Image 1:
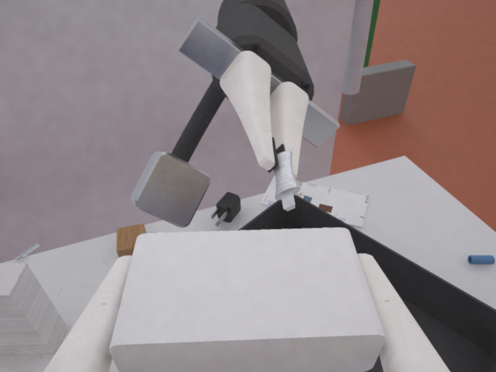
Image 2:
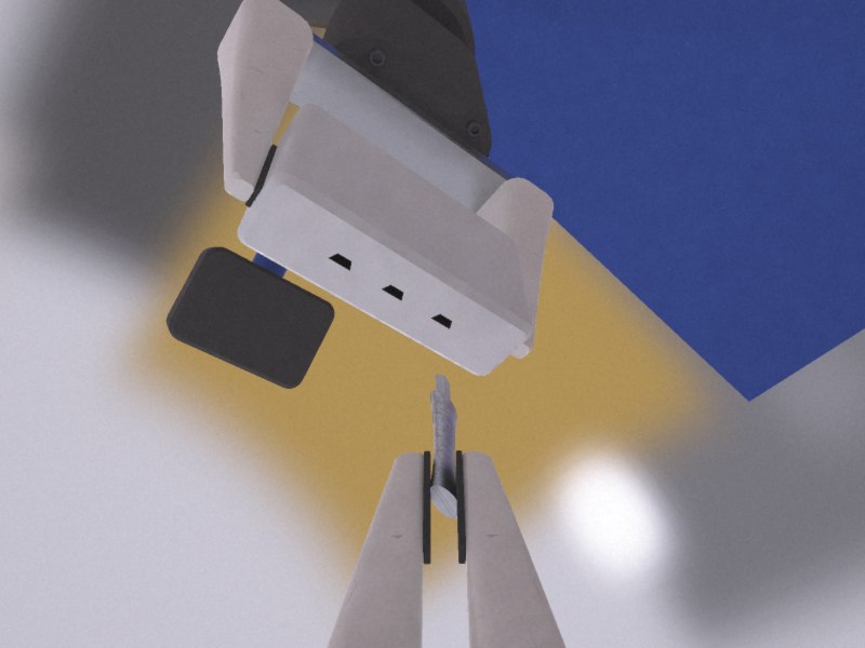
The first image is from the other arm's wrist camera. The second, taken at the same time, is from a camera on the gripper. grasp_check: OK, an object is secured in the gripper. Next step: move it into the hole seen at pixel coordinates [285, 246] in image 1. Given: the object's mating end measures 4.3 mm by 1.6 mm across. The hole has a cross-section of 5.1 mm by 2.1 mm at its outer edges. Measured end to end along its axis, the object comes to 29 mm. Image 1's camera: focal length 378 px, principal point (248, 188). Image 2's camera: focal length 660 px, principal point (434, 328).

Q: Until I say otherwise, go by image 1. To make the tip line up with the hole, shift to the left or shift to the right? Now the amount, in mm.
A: 3.5 mm left
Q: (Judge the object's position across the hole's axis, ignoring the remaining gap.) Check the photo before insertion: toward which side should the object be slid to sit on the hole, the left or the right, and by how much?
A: The left, 3.5 mm
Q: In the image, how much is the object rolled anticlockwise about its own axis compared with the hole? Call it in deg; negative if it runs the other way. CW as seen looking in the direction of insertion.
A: -30
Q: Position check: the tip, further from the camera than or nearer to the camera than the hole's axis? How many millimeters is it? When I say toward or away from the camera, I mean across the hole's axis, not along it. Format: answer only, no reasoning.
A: 3.3 mm nearer
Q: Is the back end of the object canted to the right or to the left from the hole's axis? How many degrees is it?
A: 0°
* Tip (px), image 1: (290, 208)
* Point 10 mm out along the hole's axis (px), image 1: (282, 223)
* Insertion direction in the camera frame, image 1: [0.04, 0.64, -0.76]
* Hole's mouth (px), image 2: (443, 320)
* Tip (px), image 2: (443, 380)
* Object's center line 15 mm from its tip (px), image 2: (444, 437)
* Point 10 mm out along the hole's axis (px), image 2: (443, 352)
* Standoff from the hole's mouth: 13.0 mm
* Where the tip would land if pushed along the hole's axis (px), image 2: (442, 338)
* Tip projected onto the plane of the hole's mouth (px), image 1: (295, 237)
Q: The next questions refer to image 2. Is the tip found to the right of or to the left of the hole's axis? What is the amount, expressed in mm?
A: 0.2 mm left
